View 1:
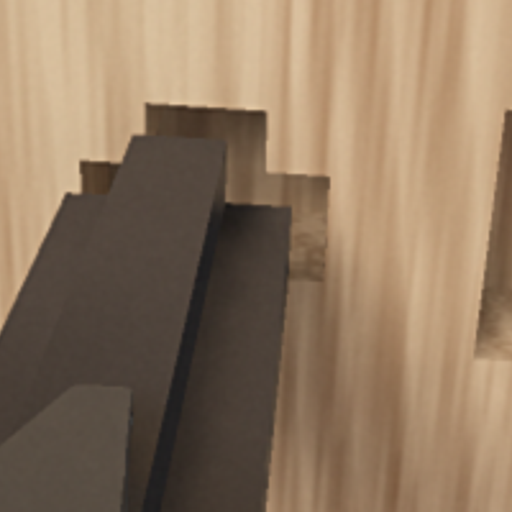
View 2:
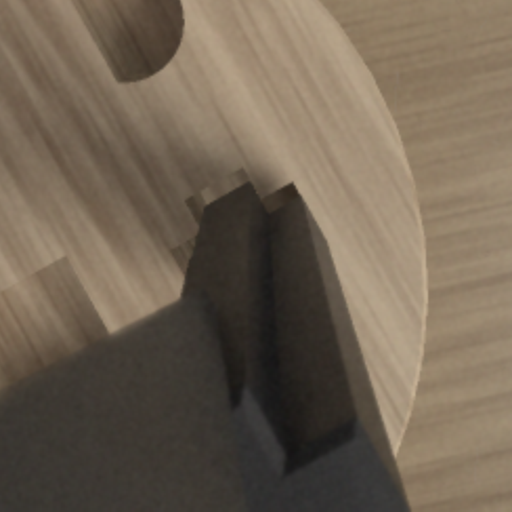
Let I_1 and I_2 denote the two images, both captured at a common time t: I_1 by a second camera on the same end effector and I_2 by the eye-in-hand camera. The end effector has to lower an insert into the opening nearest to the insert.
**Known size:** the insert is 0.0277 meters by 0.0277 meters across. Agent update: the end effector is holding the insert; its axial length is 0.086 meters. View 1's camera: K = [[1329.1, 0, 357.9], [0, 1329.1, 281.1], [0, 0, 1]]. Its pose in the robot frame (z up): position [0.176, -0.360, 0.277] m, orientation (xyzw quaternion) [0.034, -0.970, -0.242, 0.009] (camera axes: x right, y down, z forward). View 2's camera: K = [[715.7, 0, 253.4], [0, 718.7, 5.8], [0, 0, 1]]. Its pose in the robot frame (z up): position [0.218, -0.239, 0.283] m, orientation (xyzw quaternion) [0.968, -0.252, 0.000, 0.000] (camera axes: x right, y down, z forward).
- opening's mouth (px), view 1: (204, 222)
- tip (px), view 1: (180, 236)
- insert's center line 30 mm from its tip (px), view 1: (146, 361)
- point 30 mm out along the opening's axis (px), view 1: (176, 341)
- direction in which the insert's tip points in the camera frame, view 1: [0.00, -0.47, 0.88]
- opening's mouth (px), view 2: (248, 245)
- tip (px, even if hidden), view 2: (258, 247)
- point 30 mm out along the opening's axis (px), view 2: (246, 300)
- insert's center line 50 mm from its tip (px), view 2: (260, 361)
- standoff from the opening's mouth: 5 mm
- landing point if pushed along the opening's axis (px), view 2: (258, 240)
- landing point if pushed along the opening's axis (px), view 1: (184, 220)

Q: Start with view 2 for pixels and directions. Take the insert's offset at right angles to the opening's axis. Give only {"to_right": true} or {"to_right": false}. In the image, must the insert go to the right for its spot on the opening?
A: {"to_right": false}

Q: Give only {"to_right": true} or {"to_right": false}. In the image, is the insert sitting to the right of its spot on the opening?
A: {"to_right": true}

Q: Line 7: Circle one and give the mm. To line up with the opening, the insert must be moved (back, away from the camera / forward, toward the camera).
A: Back, away from the camera, 1 mm

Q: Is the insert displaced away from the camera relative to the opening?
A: No
